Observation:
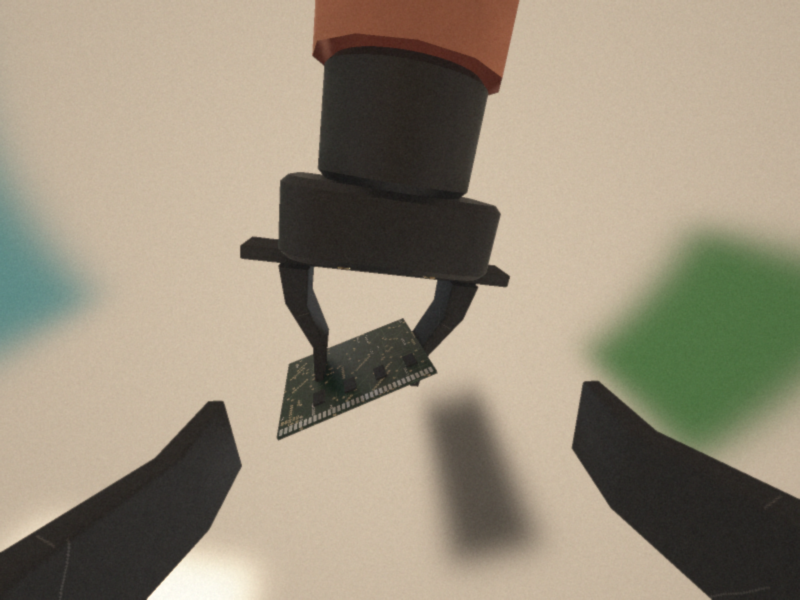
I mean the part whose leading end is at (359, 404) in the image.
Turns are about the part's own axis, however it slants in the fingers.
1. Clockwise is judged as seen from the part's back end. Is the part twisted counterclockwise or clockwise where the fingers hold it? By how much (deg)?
27° clockwise

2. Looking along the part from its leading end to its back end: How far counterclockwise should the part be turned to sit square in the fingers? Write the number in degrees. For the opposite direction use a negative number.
-27
